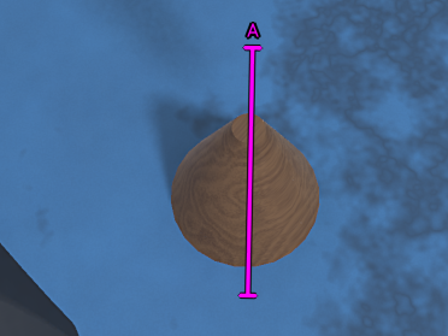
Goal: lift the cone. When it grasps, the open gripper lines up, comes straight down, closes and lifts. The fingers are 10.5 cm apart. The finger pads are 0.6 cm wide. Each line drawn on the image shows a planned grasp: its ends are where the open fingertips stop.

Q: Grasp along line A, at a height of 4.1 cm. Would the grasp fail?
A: No
